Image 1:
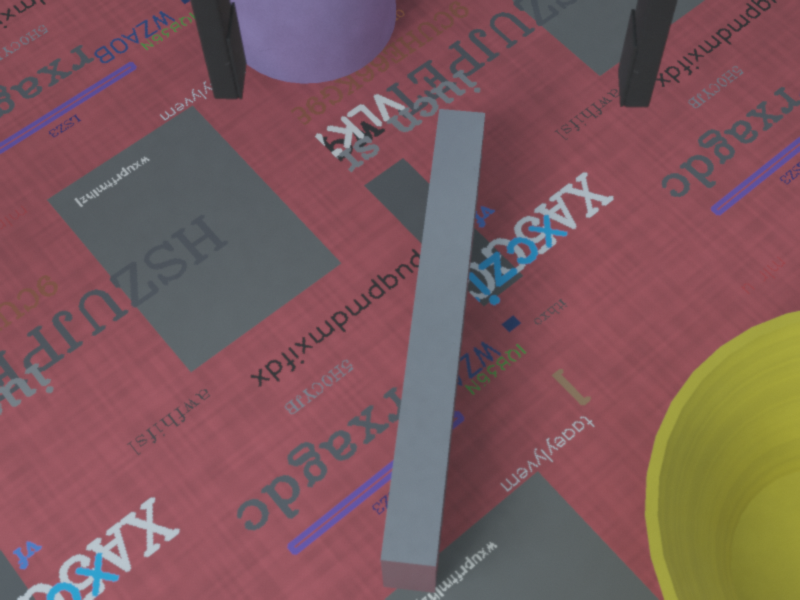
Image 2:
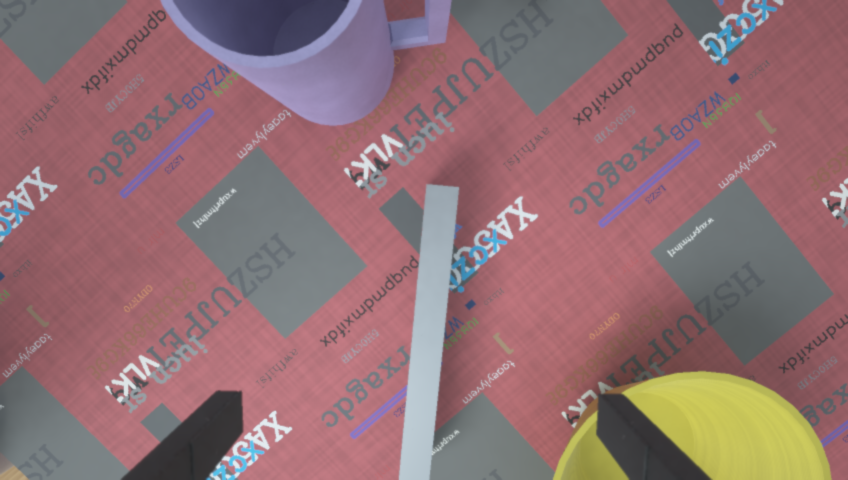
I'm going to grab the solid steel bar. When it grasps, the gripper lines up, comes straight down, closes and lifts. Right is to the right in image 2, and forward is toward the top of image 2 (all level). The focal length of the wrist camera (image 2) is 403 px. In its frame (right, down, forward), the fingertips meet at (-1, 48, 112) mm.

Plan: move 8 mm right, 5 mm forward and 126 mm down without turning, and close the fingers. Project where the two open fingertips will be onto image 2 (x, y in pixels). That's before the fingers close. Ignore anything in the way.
(351, 291) and (518, 292)

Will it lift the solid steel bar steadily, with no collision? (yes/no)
yes

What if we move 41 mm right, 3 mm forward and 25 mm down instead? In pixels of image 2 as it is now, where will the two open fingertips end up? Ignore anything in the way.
(397, 363) and (687, 365)

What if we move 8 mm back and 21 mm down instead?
(272, 399) and (568, 402)

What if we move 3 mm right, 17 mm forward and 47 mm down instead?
(301, 305) and (553, 308)

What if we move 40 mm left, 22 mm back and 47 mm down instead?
(196, 402) and (443, 404)

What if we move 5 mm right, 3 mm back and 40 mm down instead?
(304, 363) and (564, 365)

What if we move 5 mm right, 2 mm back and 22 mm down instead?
(288, 381) and (584, 384)

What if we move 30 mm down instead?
(281, 366) and (560, 368)

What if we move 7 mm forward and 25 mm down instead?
(275, 352) and (565, 355)
